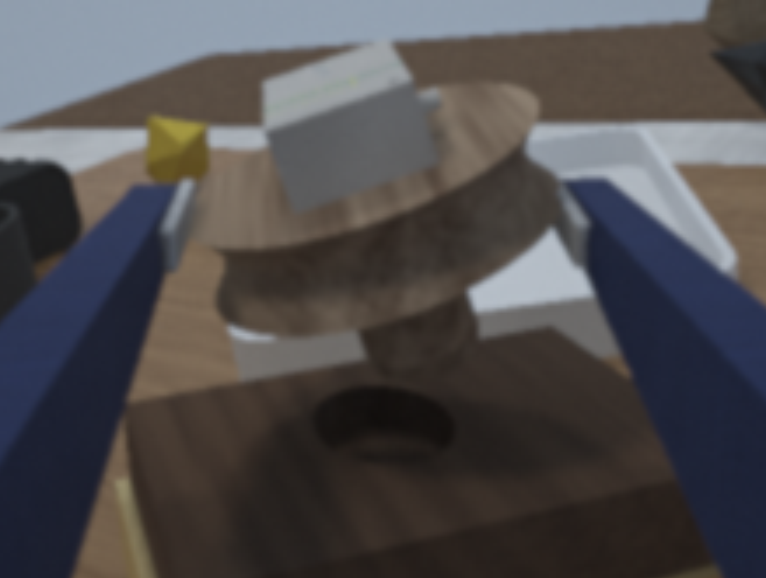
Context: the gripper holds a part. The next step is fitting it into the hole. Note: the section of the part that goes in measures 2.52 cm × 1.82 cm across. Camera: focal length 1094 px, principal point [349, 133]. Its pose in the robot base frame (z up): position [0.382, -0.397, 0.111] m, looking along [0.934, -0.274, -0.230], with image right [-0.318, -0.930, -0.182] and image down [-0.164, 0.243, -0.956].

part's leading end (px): [423, 342]
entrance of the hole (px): [382, 421]
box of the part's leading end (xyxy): [370, 306, 478, 384]
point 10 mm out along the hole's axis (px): [379, 362]
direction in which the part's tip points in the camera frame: [0.32, 0.91, 0.27]
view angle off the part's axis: 63°
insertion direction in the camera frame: [0.05, 0.98, 0.19]
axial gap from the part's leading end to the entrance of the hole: 13.0 mm
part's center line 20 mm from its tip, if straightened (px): [418, 218]
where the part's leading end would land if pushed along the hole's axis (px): [427, 421]
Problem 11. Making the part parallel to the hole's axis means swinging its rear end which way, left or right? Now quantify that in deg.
16° right
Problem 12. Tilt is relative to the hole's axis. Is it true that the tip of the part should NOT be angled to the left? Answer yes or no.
no
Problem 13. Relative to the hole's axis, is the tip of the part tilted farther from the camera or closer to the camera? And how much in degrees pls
6° farther
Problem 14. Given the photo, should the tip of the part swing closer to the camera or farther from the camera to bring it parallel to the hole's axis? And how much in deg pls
6° closer
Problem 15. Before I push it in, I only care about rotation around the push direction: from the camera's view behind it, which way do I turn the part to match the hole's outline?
Counterclockwise
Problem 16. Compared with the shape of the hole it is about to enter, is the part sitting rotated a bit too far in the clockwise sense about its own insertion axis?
Yes
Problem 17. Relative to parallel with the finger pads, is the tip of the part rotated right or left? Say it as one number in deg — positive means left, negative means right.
-18
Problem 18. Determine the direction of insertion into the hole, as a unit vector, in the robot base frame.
[0.00, 0.14, -0.99]
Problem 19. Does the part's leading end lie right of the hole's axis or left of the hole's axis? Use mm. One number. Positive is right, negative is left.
+7.0
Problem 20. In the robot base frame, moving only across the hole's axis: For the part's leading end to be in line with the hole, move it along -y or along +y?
+y
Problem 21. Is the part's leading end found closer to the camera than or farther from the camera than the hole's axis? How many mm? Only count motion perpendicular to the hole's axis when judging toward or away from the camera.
0.4 mm closer
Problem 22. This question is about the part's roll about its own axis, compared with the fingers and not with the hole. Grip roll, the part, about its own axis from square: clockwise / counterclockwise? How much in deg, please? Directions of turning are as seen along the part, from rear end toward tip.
4° counterclockwise
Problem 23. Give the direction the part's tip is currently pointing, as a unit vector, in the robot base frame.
[0.00, -0.15, -0.99]
